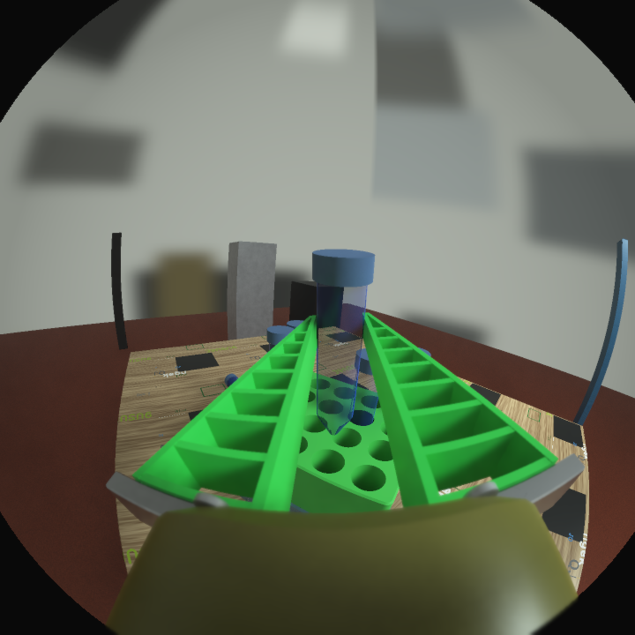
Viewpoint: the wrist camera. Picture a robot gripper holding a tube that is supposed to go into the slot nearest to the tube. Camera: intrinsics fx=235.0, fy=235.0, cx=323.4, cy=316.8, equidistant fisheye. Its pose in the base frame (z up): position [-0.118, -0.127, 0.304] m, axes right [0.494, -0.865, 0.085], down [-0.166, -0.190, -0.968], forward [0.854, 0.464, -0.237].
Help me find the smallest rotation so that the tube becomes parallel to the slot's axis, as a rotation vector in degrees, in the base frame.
[-2, 10, 0]
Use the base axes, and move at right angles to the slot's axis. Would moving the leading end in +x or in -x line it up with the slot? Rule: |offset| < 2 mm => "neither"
-x
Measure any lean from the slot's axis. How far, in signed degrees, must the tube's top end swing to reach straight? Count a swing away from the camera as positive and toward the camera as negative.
+10°
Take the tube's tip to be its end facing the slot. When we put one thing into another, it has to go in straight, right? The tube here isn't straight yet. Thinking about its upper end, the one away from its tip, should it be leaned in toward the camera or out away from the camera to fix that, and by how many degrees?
Out away from the camera, 10 degrees.
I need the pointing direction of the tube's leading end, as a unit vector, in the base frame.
[0.18, 0.03, -0.98]
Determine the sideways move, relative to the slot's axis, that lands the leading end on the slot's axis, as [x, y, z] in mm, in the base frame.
[-6.9, -1.9, 0.0]
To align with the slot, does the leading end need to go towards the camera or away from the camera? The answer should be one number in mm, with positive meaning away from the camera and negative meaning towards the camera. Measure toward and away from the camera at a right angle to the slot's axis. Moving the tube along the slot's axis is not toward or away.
-7.1
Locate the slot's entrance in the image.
[327, 460]
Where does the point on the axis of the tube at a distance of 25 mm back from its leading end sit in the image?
[334, 412]
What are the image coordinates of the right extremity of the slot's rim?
[344, 462]
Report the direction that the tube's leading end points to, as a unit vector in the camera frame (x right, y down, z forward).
[-0.02, 0.92, 0.40]
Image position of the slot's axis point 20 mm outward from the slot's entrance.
[330, 445]
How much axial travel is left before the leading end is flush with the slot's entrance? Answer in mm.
29.6 mm
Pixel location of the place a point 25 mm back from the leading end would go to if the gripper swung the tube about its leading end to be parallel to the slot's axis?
[336, 408]
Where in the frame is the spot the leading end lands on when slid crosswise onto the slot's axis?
[331, 437]
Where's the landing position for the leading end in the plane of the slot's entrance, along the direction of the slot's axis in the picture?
[329, 455]
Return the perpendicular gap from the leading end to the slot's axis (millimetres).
7.2
